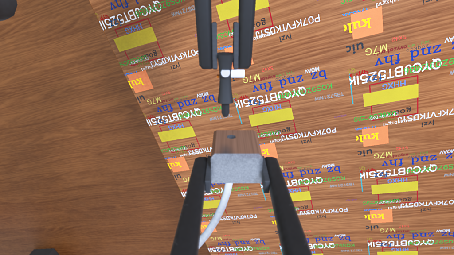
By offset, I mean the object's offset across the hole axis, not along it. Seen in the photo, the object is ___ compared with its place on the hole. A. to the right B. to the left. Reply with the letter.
B
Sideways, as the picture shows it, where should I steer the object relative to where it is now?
Further right
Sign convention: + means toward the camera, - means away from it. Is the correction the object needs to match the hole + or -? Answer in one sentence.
The correction is +.
